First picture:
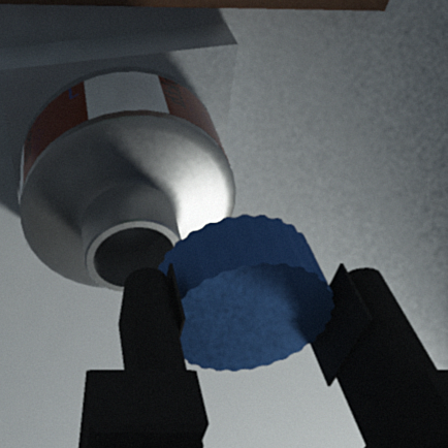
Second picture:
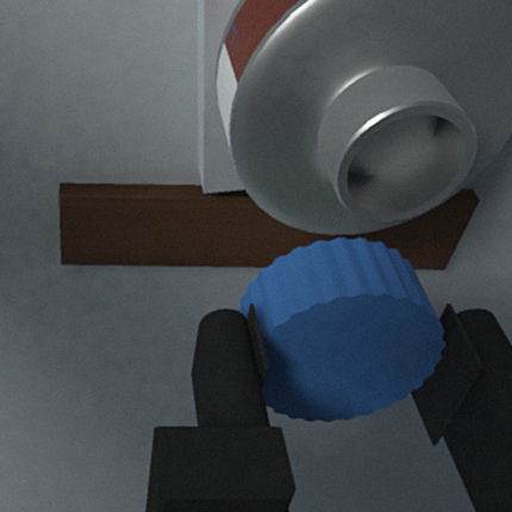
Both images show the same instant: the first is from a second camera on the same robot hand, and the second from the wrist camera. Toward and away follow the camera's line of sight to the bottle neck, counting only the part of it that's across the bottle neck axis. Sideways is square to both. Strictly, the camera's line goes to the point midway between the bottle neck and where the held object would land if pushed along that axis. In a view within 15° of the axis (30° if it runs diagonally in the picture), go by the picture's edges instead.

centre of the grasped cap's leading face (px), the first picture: [231, 273]
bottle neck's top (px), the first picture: [134, 258]
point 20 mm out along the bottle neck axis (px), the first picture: [142, 307]
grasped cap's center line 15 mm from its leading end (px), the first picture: [246, 319]
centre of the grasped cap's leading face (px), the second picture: [324, 308]
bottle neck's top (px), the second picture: [404, 167]
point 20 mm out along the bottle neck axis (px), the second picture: [436, 221]
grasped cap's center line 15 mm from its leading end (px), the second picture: [342, 360]
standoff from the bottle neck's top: 25.6 mm
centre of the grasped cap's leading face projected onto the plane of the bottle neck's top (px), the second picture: [299, 234]
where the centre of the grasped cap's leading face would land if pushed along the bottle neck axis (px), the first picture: [210, 210]
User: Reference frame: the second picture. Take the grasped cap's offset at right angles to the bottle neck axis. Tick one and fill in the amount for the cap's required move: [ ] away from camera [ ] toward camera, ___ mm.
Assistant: Toward camera, 4.8 mm
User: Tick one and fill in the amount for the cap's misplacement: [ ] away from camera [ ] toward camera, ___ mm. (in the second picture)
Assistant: Away from camera, 4.8 mm
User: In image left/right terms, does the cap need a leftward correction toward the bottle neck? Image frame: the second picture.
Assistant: No
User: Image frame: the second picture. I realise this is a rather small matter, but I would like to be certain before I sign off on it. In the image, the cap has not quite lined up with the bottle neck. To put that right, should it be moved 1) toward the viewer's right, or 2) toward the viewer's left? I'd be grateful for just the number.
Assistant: 1
